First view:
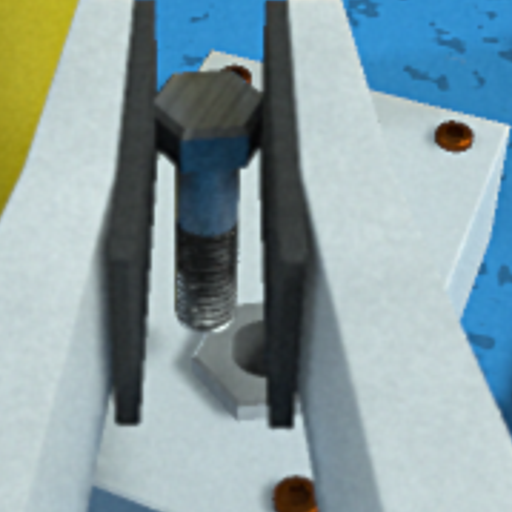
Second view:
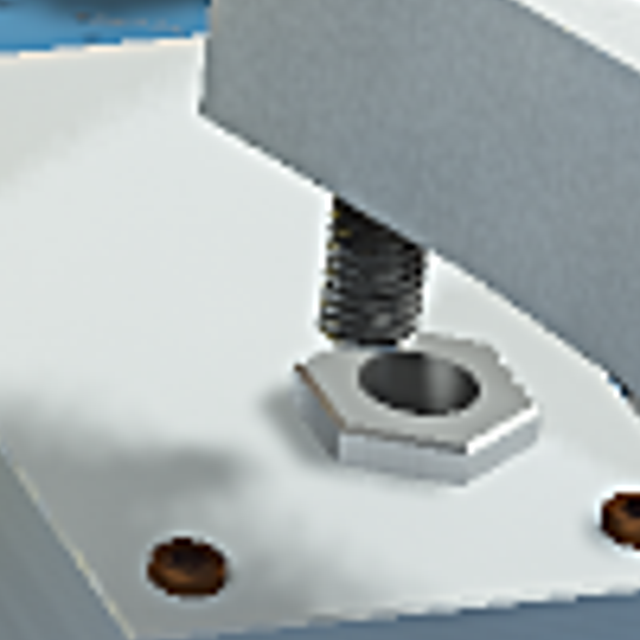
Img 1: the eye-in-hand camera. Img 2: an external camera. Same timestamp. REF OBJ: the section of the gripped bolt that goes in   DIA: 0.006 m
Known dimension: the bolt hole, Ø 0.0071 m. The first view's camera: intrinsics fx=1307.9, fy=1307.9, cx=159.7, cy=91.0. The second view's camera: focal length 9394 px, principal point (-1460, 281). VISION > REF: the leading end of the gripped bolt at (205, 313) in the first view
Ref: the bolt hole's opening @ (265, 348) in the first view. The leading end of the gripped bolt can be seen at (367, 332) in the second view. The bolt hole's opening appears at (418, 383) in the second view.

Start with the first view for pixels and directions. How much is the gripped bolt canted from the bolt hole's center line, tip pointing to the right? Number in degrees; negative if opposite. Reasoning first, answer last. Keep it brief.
Tip at (205, 313)
20 mm back along its center line: (207, 148)
If it were straight, that would be at (202, 159)
The difference has a component of 5.2 px to the right
At about 11.57 px/mm, that's 5.2 / 11.57 = 0.4 mm
Its tail end leans asin(0.4 / 20) = 1° that way, so its tip points to the left
Final answer: -1
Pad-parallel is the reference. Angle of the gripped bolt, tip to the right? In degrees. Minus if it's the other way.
0
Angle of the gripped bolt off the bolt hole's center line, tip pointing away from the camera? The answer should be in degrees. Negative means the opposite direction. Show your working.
If it were straight, the gripped bolt would be seen about 41° from end-on
It's seen about 45° from end-on
Its tail end leans 45 - 41 = 4° further from the camera, so its tip points nearer to the camera
Final answer: -4
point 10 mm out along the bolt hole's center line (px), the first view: (267, 279)
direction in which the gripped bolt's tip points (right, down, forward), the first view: [0.01, 0.81, 0.58]
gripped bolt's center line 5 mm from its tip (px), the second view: (376, 255)
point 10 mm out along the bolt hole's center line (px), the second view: (442, 238)
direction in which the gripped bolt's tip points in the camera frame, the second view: [-0.01, 0.89, 0.46]
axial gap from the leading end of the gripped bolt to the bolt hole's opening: 5.8 mm
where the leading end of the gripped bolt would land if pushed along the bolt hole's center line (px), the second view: (353, 416)
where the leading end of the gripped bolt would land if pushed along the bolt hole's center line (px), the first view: (206, 351)
